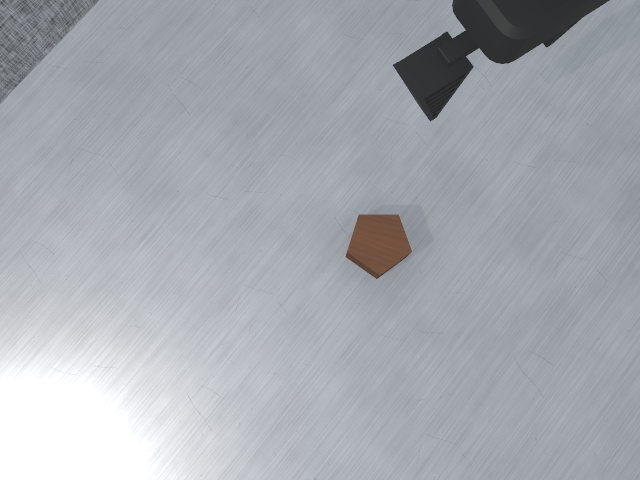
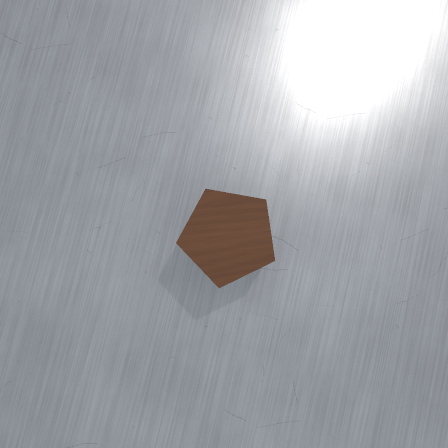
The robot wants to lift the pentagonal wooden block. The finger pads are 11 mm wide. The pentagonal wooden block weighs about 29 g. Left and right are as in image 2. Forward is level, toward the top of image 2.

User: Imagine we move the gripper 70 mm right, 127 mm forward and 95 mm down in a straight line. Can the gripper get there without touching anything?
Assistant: Yes
